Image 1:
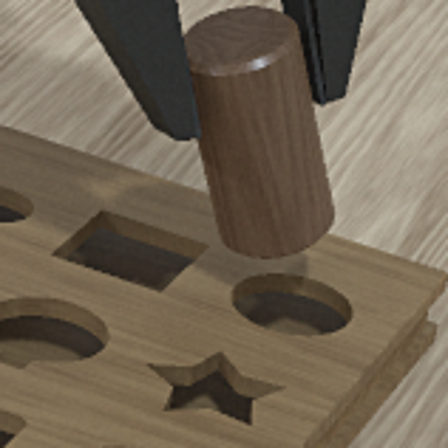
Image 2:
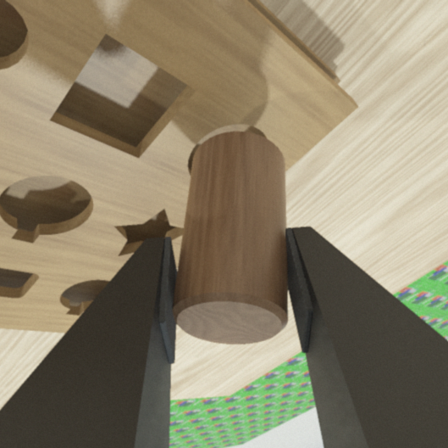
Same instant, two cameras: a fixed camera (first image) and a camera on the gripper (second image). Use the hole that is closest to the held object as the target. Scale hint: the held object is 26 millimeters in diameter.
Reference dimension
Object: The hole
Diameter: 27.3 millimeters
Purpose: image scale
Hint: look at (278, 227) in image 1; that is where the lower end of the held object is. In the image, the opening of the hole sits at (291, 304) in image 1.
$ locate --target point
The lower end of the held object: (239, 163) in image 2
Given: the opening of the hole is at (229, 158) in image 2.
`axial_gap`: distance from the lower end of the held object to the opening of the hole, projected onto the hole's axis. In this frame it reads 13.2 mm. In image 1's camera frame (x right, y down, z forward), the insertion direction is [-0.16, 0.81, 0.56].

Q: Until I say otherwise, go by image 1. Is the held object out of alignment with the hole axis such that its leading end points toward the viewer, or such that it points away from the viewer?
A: away
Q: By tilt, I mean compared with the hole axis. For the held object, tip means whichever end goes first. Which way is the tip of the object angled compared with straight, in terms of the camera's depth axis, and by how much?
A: Away from the camera, 8.9°
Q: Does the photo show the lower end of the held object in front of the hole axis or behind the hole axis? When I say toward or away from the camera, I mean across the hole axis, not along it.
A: behind
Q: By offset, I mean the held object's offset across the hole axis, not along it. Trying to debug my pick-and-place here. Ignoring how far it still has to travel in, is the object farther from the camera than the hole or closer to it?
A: Farther
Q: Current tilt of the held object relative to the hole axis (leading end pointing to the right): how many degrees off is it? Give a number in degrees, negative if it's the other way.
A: 18.1
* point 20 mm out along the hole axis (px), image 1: (306, 224)
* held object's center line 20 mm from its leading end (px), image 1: (261, 151)
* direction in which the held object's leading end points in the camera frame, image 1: [0.16, 0.73, 0.66]
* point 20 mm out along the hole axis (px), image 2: (248, 205)
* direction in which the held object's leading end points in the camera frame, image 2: [0.06, -0.84, 0.54]
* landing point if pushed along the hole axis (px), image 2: (225, 132)
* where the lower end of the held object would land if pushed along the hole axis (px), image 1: (269, 279)
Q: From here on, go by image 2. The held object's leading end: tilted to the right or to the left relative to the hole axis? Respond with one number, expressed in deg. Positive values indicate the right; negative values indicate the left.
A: 19.1
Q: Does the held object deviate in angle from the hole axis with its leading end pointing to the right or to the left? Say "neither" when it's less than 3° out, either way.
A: right
